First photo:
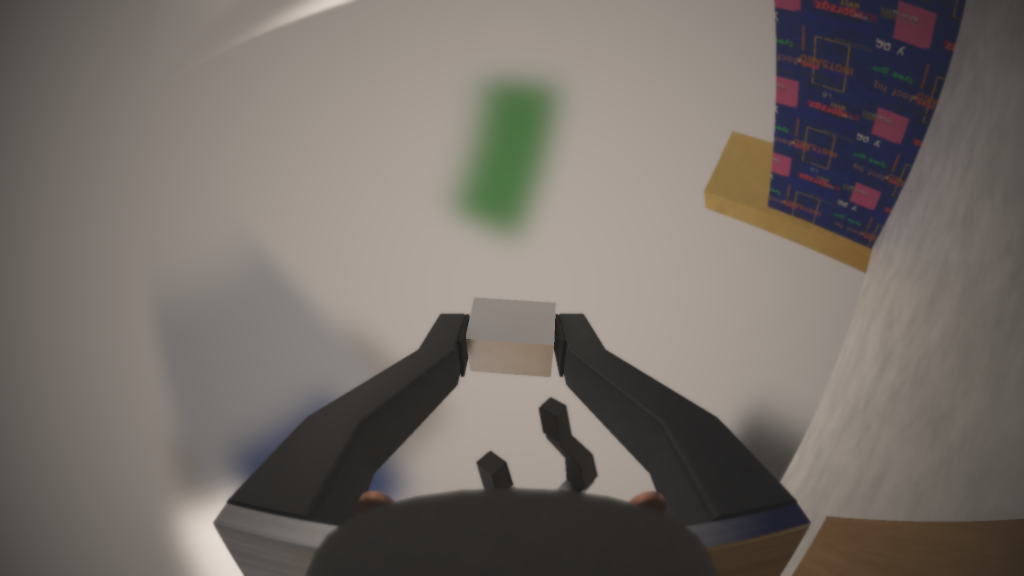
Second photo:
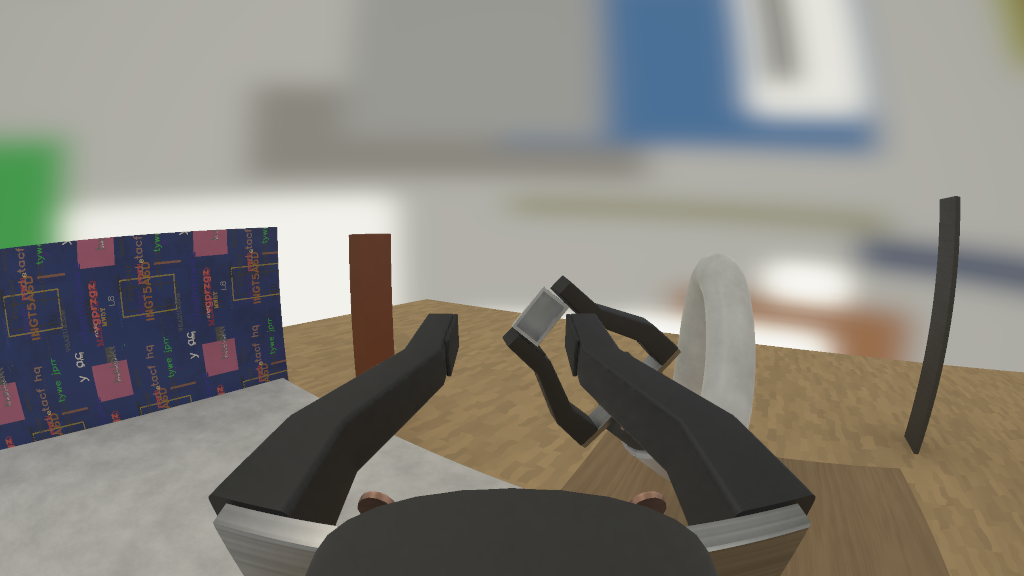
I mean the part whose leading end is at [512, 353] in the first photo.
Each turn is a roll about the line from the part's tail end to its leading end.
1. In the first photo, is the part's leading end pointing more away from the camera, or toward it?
away
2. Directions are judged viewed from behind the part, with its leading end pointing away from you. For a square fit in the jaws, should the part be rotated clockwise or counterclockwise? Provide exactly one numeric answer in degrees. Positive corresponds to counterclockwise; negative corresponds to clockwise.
+6
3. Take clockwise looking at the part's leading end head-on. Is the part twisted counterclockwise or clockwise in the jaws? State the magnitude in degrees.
6° counterclockwise
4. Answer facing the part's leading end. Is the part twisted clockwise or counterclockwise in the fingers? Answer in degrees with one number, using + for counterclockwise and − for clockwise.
+6
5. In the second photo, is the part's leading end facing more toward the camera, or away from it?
toward
